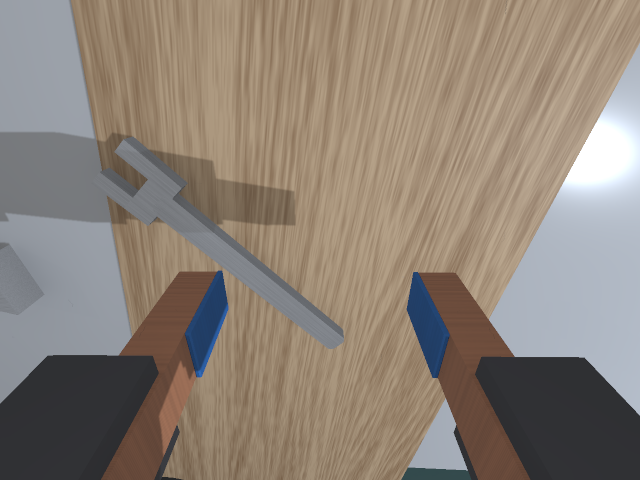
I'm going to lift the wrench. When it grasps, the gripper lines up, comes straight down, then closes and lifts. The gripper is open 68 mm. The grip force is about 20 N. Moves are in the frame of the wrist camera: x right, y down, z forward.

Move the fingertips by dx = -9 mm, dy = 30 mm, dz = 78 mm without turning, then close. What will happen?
It's held firmly, and lifts cleanly.

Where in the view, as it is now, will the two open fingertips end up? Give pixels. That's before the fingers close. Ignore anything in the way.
[250, 317] and [359, 317]

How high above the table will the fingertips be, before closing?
3 mm
